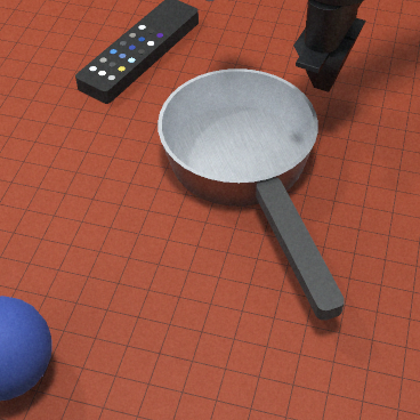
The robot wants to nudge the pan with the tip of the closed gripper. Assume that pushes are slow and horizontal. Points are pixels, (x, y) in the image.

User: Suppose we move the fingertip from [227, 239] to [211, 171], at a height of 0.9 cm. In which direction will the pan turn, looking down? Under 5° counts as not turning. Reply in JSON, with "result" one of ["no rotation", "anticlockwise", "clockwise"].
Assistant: {"result": "clockwise"}
